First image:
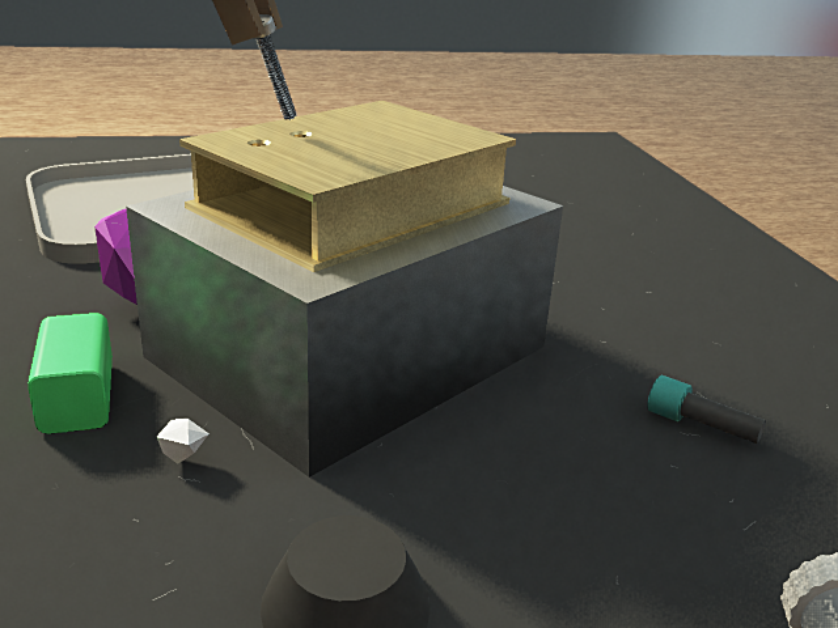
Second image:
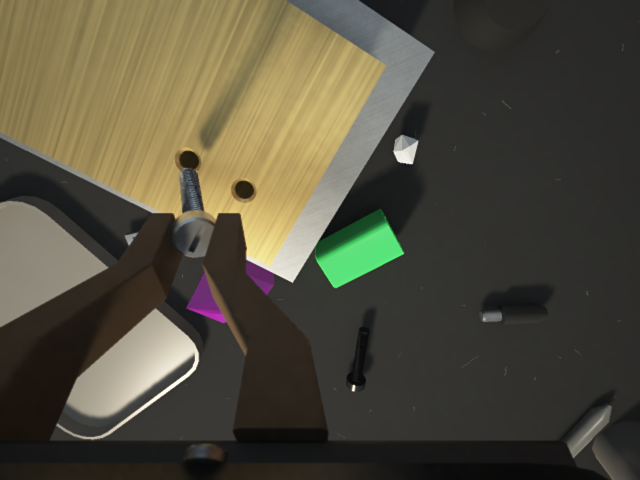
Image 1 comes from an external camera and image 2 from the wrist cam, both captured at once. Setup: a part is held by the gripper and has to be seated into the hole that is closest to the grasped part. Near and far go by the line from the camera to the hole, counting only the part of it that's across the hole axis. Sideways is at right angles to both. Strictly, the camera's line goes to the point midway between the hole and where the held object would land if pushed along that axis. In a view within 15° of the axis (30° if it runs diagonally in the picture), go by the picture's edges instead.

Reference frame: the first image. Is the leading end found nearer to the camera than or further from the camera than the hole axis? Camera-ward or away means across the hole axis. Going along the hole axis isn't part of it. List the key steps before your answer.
The first image: leading end at (290, 116), hole at (300, 134)
The second image: leading end at (188, 175), hole at (188, 160)
Let g be the gap along the axis, d the offset away from the first image's camera, and s the offset to the right in the first image
s ≈ -4.2 mm
In the first image it looks 6.9 mm out along the axis: 0.96 g + 0.27 d = 6.9
In the second image it looks 2.4 mm out along the axis: 0.37 g + 0.92 d - 0.09 s = 2.4
Solving: g = 7.4 mm, d = -0.8 mm
Final answer: Nearer

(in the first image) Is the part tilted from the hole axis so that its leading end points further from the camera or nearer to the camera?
Further
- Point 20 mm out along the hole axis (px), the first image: (300, 85)
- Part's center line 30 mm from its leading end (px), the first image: (267, 50)
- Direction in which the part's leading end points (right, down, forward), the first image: [0.19, 0.70, 0.69]
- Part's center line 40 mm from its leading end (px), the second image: (196, 234)
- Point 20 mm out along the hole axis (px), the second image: (166, 173)
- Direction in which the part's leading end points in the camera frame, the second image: [-0.33, -0.49, 0.81]
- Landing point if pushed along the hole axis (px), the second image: (195, 171)
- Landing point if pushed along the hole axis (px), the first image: (290, 134)
